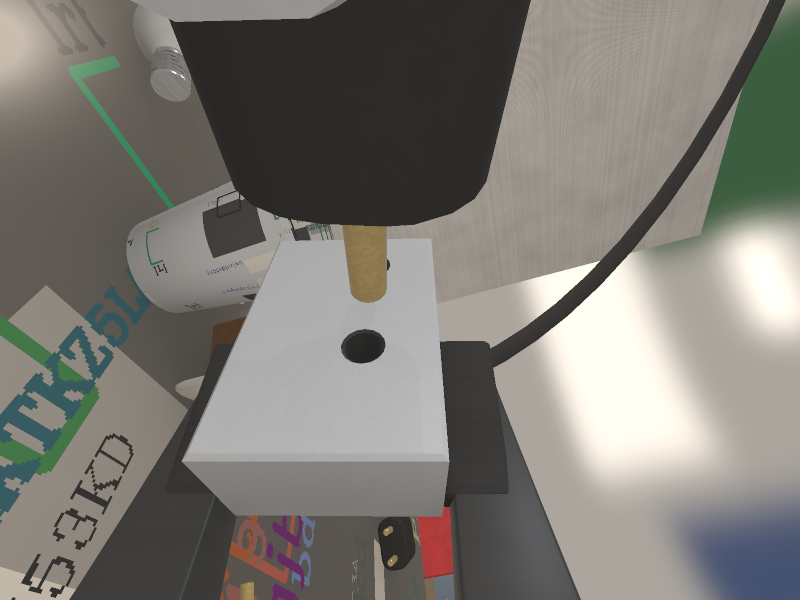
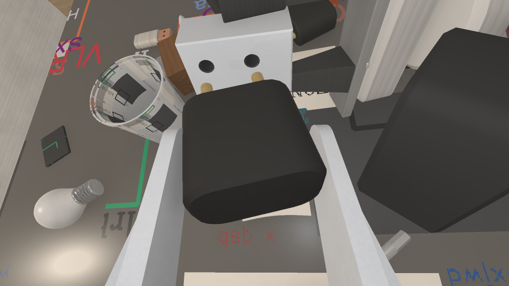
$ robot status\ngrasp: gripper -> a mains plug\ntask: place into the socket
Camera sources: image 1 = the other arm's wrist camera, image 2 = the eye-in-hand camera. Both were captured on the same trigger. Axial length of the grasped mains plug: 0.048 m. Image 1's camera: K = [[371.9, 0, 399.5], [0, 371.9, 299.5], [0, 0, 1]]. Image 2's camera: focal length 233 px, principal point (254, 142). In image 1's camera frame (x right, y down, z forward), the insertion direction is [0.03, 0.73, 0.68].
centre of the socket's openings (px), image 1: (368, 301)
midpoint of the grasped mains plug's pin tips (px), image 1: (374, 236)
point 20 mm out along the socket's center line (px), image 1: (354, 186)
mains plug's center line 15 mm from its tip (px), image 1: (370, 128)
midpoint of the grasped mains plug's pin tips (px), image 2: (231, 81)
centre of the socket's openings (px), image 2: (229, 63)
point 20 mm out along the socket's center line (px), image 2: (227, 98)
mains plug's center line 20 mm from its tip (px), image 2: (240, 118)
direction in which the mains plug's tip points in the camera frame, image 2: [-0.20, -0.76, 0.62]
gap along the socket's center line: 14 mm
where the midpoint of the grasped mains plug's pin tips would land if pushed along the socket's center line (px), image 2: (232, 58)
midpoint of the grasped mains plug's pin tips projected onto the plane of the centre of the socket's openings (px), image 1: (381, 308)
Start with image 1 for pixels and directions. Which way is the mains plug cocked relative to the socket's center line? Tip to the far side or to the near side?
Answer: far side
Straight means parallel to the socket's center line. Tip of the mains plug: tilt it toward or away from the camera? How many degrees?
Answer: Toward, 10.1°
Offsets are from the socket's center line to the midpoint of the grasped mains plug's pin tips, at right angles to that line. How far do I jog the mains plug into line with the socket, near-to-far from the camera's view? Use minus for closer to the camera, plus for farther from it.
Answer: +2 mm
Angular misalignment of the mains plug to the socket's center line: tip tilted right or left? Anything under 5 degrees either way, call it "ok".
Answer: ok
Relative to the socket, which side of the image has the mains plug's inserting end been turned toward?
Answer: Left
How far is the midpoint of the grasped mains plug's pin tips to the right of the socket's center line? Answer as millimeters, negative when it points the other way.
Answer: 2
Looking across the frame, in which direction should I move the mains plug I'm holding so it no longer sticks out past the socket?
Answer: To the left.
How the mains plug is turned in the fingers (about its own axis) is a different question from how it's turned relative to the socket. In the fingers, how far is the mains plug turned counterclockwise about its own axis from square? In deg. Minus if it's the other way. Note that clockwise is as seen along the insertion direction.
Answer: 6.4
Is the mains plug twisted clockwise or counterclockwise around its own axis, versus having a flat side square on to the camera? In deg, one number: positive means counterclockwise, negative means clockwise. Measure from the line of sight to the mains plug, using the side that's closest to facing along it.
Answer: -5.7
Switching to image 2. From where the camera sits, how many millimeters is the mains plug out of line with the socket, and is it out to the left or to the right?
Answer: 1 mm, to the right
